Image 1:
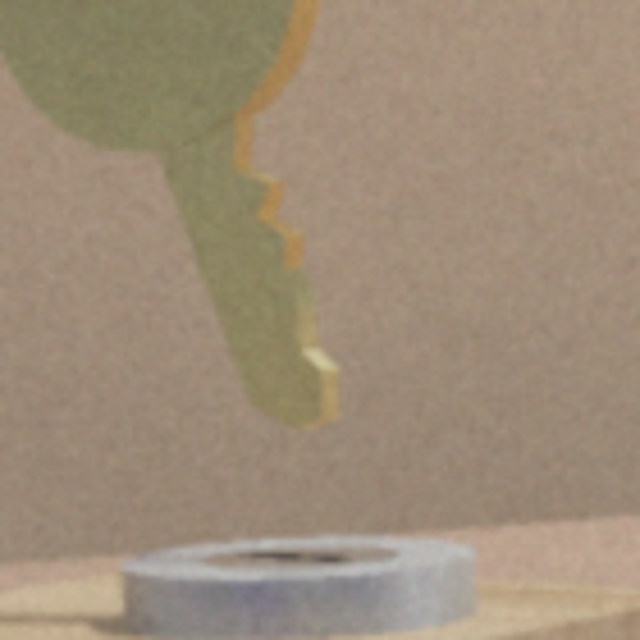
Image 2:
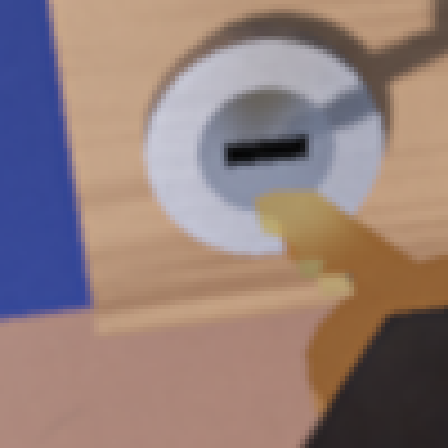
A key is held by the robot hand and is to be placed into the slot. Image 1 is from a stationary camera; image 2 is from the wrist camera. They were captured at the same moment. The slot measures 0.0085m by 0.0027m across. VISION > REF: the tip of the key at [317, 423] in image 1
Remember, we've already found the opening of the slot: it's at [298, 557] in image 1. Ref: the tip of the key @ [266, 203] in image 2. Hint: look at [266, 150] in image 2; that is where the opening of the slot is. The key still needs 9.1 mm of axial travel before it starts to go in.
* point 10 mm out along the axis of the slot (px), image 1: [291, 411]
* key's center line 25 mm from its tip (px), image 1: [191, 80]
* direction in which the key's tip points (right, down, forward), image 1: [0.35, 0.94, -0.03]
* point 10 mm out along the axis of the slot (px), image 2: [279, 195]
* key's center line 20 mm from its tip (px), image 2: [378, 287]
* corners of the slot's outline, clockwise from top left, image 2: [223, 143], [307, 134], [309, 158], [225, 167]
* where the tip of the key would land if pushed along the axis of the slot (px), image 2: [255, 162]
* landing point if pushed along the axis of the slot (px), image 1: [323, 556]
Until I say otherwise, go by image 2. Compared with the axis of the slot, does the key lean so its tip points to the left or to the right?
left
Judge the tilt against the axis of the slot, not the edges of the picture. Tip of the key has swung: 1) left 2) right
1
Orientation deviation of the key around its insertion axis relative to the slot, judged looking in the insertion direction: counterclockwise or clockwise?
counterclockwise
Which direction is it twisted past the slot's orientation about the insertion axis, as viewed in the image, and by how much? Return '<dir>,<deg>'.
counterclockwise,7
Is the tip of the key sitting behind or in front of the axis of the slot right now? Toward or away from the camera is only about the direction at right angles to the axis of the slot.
behind
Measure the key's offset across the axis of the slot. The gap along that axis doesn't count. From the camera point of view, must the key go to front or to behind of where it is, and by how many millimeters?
To front, 0.9 mm
